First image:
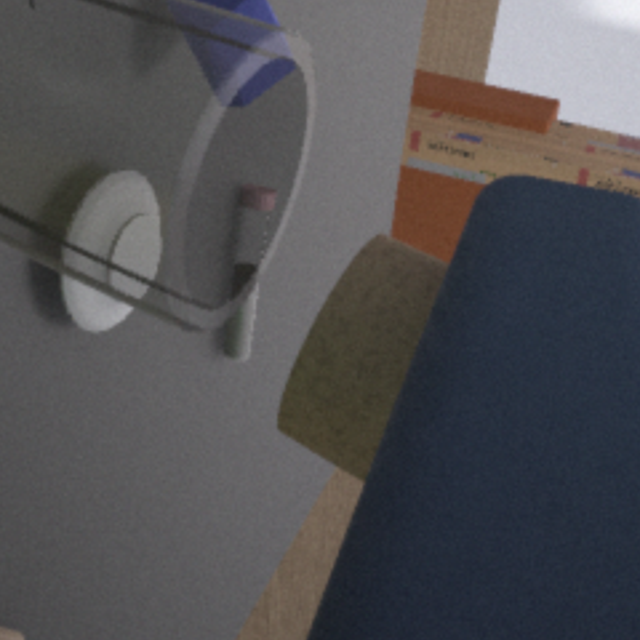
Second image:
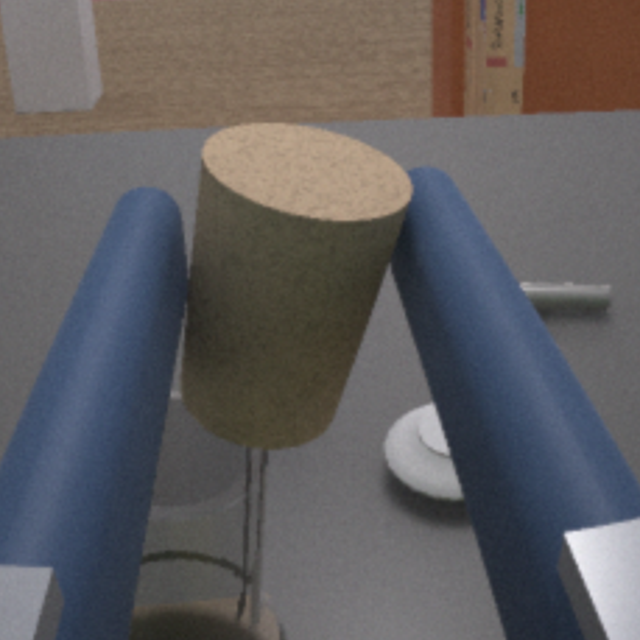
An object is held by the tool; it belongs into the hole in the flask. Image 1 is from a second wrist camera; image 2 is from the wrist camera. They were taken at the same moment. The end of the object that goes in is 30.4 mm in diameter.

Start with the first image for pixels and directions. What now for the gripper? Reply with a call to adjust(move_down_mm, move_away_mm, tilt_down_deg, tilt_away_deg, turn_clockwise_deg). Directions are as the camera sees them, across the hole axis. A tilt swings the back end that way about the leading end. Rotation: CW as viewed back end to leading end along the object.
adjust(-13.4, -9.5, -8, -1, 0)
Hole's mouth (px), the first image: (251, 185)
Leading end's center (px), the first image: (333, 333)
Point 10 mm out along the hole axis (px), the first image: (327, 213)
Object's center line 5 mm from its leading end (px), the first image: (368, 352)
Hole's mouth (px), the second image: (168, 448)
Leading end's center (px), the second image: (258, 393)
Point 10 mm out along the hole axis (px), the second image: (167, 407)
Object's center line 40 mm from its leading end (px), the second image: (301, 198)
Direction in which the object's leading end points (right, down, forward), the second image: [-0.17, 0.90, 0.41]
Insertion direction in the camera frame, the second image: [-0.04, 0.94, 0.35]
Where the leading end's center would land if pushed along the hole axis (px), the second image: (256, 448)
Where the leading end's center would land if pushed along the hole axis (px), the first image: (239, 297)
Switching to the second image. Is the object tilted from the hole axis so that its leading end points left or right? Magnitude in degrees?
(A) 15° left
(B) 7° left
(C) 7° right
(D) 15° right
B
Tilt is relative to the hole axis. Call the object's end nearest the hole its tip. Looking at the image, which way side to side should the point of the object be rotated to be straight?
Right
